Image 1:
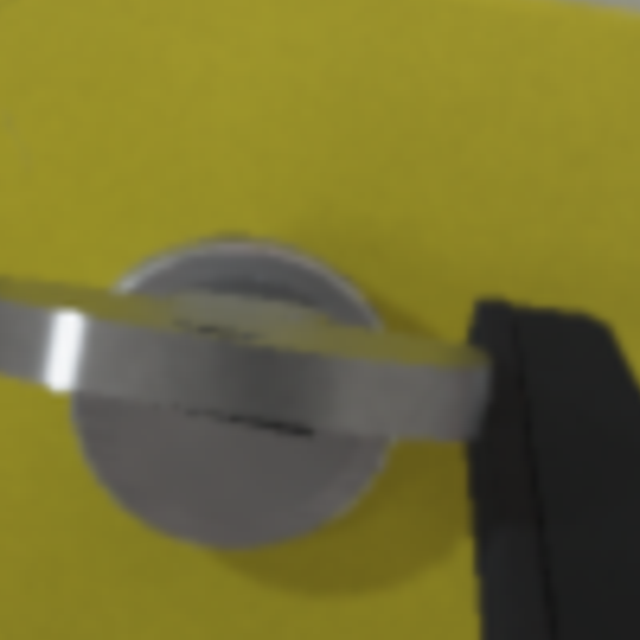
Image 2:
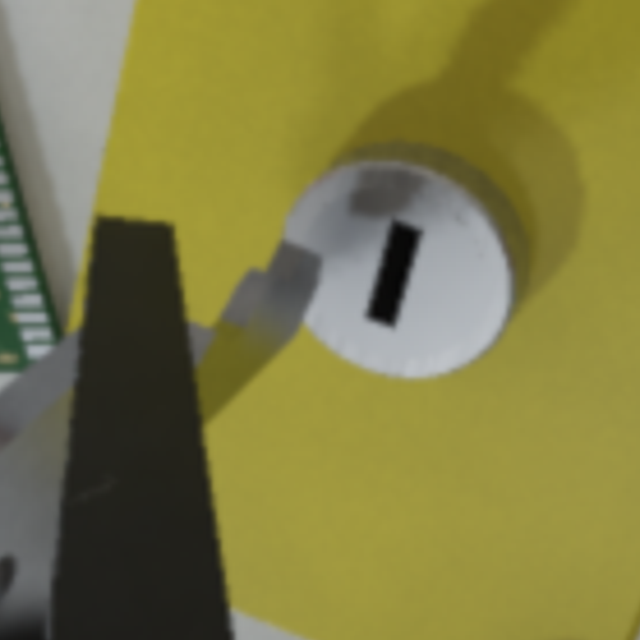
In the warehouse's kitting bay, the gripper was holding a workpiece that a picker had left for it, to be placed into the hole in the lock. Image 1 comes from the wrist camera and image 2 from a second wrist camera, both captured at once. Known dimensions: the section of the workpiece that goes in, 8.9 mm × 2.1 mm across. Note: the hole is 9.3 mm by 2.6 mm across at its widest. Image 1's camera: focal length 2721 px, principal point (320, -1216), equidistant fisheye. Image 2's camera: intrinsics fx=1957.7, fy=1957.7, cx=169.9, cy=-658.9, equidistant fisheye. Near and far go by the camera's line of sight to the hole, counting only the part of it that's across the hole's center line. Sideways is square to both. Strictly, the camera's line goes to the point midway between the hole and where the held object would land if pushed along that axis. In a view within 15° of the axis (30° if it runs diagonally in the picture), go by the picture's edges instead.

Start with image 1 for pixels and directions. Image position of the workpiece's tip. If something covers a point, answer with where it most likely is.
(261, 317)

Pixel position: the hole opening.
(236, 400)

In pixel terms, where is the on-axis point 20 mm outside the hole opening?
(246, 474)

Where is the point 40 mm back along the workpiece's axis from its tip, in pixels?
(217, 365)

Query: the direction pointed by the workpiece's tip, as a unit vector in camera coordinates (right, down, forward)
[0.03, 0.49, 0.87]

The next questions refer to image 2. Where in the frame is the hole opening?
(393, 274)

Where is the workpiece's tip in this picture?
(308, 266)

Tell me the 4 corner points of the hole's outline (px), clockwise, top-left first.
(392, 218), (423, 229), (395, 329), (364, 318)

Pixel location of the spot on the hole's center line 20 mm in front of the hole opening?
(293, 399)

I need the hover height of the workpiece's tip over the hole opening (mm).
3.3 mm

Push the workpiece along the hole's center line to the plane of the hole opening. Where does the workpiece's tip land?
(324, 248)

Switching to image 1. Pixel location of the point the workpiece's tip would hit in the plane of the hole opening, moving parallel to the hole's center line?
(259, 308)

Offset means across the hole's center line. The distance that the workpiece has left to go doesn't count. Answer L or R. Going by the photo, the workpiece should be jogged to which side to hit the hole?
L

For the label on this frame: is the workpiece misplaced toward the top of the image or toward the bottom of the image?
Top

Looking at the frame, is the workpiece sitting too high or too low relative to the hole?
Too high

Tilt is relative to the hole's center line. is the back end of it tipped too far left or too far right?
left

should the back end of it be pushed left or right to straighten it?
right

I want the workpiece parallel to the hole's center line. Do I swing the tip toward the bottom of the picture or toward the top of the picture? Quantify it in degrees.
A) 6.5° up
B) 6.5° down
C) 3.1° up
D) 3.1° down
A

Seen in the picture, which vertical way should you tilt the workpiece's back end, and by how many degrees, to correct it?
Down, 6.5°

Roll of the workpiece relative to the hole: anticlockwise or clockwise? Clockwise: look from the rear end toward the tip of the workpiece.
anticlockwise

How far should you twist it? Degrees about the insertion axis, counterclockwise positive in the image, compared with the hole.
-4.5

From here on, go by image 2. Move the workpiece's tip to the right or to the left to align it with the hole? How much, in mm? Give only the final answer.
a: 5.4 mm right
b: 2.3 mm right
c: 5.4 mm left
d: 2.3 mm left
a

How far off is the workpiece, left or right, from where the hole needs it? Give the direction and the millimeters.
5.4 mm left
